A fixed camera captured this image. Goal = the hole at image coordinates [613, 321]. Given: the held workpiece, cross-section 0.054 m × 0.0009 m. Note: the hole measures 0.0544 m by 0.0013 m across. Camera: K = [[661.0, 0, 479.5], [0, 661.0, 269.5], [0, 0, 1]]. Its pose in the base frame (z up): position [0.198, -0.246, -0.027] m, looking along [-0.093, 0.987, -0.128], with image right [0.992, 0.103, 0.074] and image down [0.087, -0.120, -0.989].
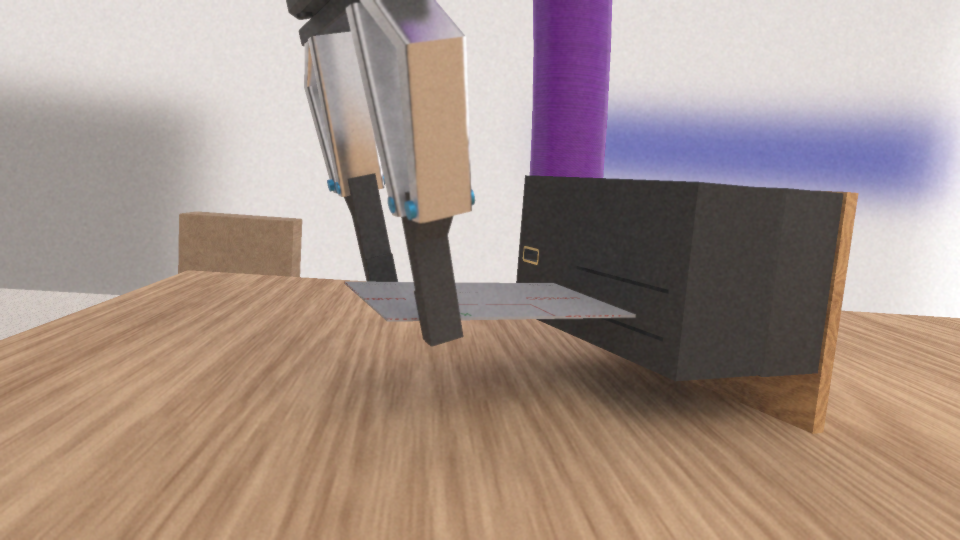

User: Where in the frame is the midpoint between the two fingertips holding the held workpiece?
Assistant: (410, 313)
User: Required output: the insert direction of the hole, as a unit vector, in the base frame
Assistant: [0.87, 0.50, 0.00]
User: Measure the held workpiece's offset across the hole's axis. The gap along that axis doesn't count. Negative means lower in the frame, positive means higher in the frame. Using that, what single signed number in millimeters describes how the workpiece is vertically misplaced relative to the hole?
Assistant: +8.4 mm
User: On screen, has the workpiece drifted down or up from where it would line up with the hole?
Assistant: Up
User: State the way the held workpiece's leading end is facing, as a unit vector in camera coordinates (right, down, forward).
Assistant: [0.91, 0.02, 0.41]
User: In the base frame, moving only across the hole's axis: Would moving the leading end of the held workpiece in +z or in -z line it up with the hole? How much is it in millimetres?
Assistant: -z, 6.3 mm
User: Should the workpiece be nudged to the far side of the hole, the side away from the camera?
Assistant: No
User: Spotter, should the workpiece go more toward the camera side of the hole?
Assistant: Yes
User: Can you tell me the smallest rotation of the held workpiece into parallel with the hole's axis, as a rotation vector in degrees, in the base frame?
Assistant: [0, 0, 0]
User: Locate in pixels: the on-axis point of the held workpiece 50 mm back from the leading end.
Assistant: (467, 298)
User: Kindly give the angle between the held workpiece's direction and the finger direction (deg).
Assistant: 75°
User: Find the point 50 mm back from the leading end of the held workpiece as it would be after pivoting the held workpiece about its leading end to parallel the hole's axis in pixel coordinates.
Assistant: (467, 298)
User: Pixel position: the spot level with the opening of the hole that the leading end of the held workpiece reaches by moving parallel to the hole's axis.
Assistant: (598, 298)
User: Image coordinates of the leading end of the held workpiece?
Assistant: (591, 298)
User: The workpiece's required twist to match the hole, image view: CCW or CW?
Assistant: CCW
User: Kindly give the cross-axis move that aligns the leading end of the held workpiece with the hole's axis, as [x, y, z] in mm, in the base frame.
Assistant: [5.3, -9.2, -6.3]
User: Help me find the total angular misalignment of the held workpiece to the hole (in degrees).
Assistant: 0°
